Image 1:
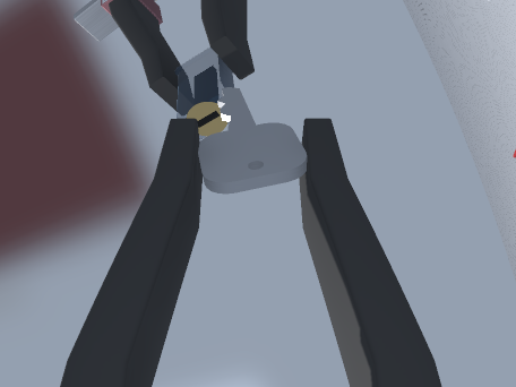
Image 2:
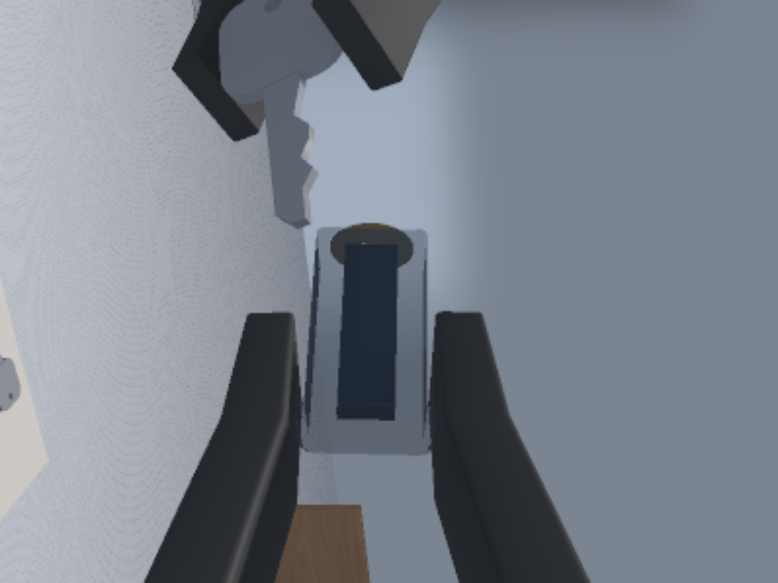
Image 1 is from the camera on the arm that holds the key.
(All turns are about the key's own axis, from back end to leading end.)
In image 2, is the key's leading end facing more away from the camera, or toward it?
Toward
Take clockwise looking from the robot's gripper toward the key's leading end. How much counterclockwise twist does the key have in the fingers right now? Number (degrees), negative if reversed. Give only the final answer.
7
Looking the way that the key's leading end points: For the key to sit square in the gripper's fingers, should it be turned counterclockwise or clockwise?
Clockwise
